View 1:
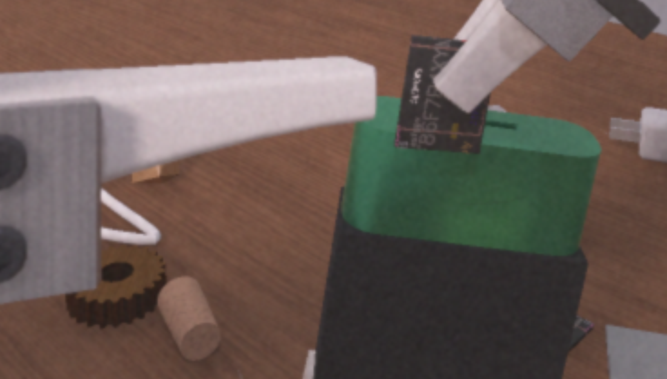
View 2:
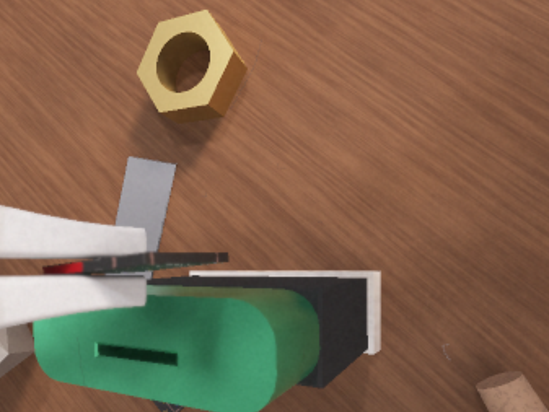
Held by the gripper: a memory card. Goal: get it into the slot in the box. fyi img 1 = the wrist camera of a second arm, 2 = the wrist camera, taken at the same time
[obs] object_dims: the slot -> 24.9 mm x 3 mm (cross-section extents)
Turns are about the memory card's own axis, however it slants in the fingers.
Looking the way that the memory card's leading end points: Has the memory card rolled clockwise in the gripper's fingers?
No

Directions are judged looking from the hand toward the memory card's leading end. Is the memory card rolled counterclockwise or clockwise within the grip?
Counterclockwise
